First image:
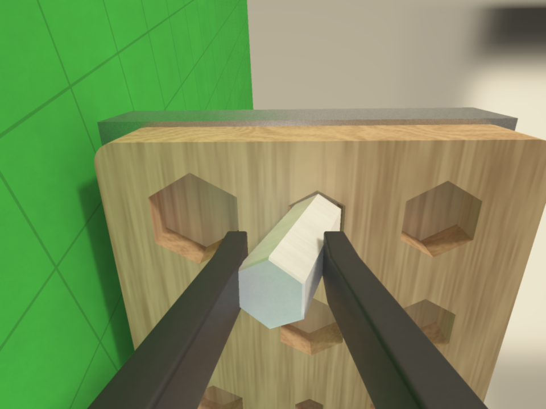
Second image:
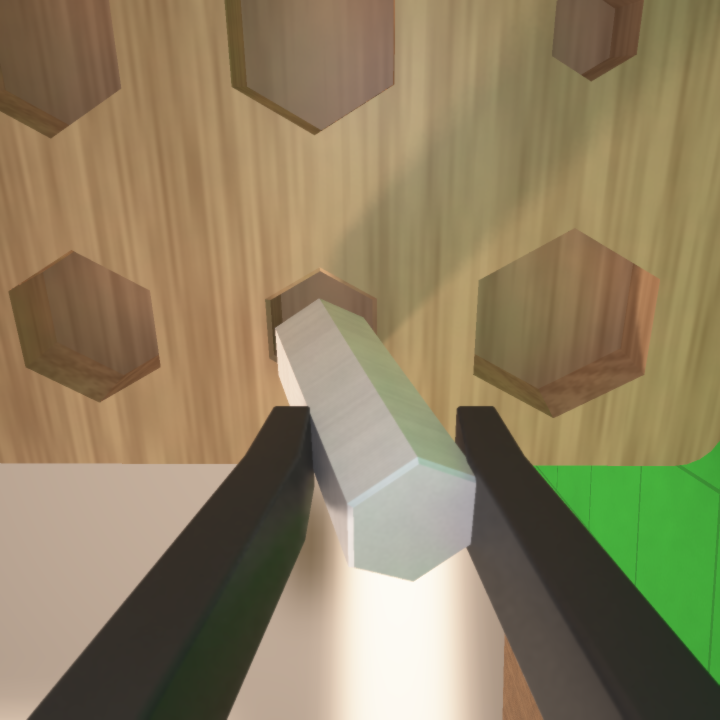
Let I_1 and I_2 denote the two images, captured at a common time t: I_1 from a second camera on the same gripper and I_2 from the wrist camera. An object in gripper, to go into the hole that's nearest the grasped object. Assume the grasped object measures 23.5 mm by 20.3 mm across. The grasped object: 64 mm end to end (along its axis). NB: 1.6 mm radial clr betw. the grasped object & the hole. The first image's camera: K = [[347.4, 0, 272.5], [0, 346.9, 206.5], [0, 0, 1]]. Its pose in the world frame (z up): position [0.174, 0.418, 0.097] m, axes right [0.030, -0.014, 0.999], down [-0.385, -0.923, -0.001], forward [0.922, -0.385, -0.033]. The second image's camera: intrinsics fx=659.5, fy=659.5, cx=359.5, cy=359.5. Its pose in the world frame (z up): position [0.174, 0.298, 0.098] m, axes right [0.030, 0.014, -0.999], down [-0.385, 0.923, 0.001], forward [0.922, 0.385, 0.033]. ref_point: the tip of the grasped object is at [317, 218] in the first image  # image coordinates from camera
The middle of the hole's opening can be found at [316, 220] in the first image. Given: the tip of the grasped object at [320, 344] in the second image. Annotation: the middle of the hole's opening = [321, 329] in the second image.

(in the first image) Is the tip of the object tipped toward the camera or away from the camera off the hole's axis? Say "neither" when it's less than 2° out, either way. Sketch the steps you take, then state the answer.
Tip at [317, 218]
50 mm back along its center line: [283, 271]
If it were straight, that would be at [331, 285]
The difference has a component of 18.0 px toward the camera
At about 2.7 px/mm, that's 18.0 / 2.7 = 6.7 mm
Its tail end leans asin(6.7 / 50) = 8° that way, so its tip points away from the camera
=> away

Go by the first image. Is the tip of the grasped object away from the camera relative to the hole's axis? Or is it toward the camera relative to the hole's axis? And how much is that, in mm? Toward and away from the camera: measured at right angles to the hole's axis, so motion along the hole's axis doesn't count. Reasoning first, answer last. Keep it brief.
The first image: tip at [317, 218], hole at [316, 220]
The second image: tip at [320, 344], hole at [321, 329]
Let g be the gap along the axis, d the offset away from the first image's camera, and s the offset to the right in the first image
s ≈ 0.7 mm
In the first image it looks -0.8 mm out along the axis: 0.43 g + 0.9 d = -0.8
In the second image it looks 3.6 mm out along the axis: 0.35 g - 0.83 d + 0.43 s = 3.6
Solving: g = 3.4 mm, d = -2.5 mm
=> toward, 2.5 mm

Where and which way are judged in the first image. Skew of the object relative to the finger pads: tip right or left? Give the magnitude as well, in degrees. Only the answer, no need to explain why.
right, 17°

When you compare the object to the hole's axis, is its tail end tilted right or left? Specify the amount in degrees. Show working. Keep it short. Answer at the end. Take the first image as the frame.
Tip at [317, 218]
50 mm back along its center line: [283, 271]
If it were straight, that would be at [331, 285]
The difference has a component of 44.0 px left
At about 3.2 px/mm, that's 44.0 / 3.2 = 13.8 mm
Its tail end leans asin(13.8 / 50) = 16° that way, so its tip points right
=> left, 16°
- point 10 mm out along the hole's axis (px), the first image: [318, 230]
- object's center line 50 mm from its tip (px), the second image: [386, 470]
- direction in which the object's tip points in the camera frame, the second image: [-0.27, -0.43, 0.86]
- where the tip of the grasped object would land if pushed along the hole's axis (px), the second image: [321, 339]
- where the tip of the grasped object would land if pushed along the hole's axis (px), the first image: [316, 215]

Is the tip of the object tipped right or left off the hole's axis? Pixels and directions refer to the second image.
left

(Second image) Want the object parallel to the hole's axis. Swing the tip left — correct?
no
